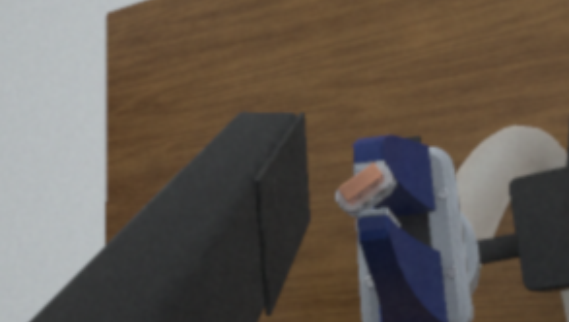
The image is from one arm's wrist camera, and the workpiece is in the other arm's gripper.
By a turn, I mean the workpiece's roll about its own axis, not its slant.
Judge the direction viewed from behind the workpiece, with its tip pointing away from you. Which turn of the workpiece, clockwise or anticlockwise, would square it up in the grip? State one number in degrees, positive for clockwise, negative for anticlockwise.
-32
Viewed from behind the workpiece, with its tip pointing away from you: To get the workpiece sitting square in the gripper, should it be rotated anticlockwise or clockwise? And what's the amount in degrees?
32 degrees anticlockwise
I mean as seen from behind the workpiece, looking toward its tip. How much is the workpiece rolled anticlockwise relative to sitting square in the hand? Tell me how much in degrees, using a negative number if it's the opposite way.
-32
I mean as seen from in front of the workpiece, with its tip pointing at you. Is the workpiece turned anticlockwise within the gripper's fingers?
Yes
